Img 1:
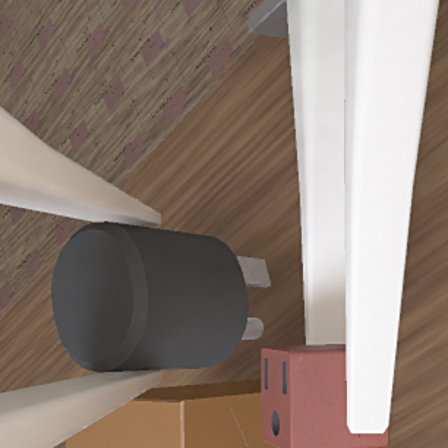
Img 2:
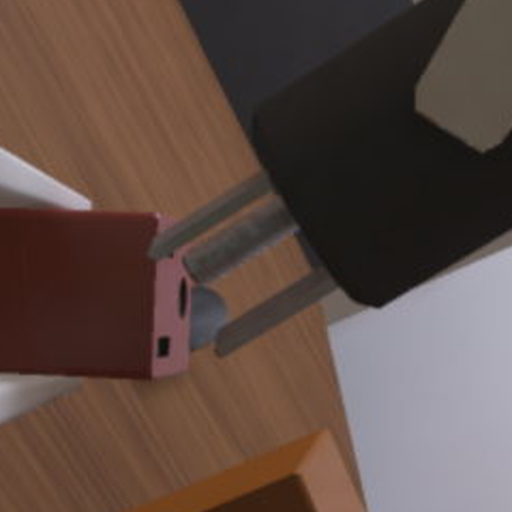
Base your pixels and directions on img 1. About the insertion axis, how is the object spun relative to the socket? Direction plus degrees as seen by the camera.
CCW 19°
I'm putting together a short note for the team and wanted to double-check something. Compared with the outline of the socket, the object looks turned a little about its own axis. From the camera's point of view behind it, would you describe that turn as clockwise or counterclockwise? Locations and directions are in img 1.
Counterclockwise
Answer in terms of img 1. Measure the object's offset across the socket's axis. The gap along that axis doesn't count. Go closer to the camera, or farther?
Farther.
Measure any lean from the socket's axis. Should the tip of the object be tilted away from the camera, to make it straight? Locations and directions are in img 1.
No
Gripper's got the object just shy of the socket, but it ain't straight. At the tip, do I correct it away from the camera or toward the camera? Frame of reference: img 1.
Toward
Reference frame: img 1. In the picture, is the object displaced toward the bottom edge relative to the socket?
No
